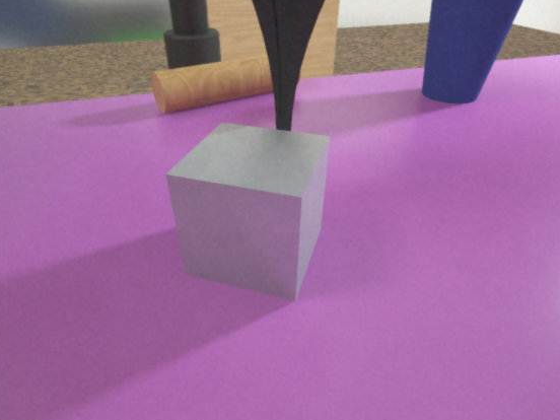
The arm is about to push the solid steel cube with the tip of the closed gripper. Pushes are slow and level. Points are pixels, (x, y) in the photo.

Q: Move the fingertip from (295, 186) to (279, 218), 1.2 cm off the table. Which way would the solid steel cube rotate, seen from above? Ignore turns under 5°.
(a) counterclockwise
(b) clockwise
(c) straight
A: b
